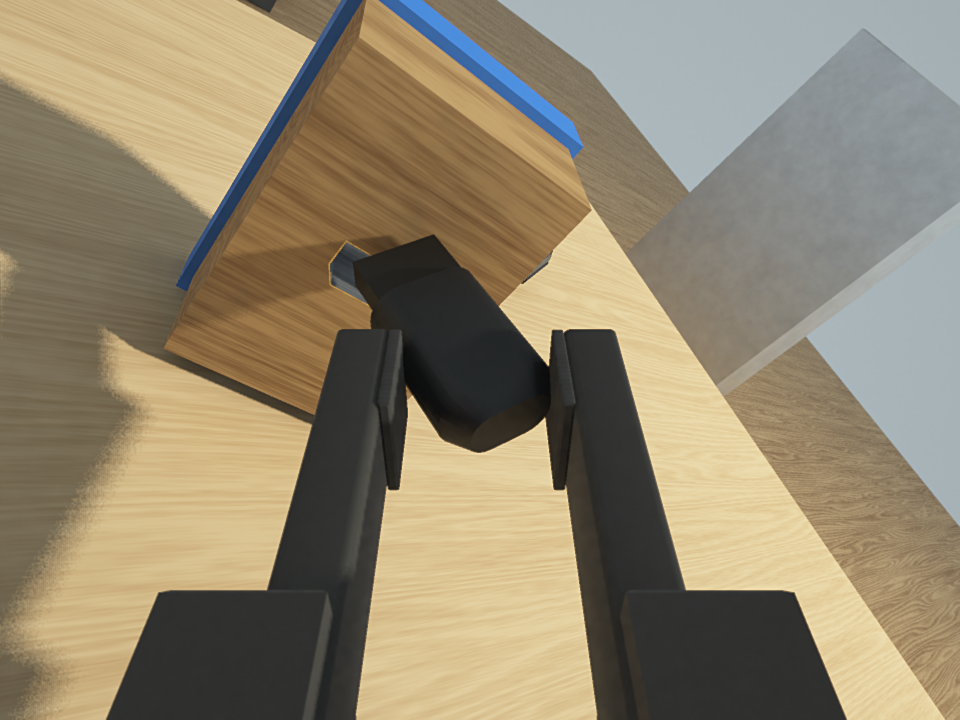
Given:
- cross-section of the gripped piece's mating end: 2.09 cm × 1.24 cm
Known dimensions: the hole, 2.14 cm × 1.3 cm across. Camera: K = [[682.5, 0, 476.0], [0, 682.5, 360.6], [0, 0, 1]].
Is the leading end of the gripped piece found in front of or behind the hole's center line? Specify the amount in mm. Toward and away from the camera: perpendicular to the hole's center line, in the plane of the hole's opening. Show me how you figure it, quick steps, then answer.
Tip at [394, 266], hole at [370, 281]
Gap along the axis ≈ 6.2 mm
Pushed straight in, it lands at [395, 252]
Its miss has a component of 30.4 px toward the viewer
Scale that way ≈ 3.36 px/mm
Offset = 30.4 / 3.36 = 9.0 mm
Answer: In front, 9.0 mm

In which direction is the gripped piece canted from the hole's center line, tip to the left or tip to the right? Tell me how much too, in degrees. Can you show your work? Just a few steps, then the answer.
Tip at [394, 266]
50 mm back along its center line: [507, 418]
If it were straight, that would be at [389, 420]
The difference has a component of 122.0 px to the right
At about 5.19 px/mm, that's 122.0 / 5.19 = 23.5 mm
Its tail end leans asin(23.5 / 50) = 28° that way, so its tip points to the left
Answer: Left, 28°

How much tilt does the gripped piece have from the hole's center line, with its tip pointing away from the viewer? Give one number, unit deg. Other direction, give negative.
-5

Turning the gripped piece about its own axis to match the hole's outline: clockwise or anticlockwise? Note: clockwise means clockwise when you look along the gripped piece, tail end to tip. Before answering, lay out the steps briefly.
Across its tip, its midline runs from [354, 281] to [433, 253]
Matched to the hole, that would run from [361, 257] to [425, 275]
So it's rolled about 38° anticlockwise
Answer: Clockwise
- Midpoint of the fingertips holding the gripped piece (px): [476, 372]
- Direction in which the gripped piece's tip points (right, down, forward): [-0.51, -0.68, 0.53]
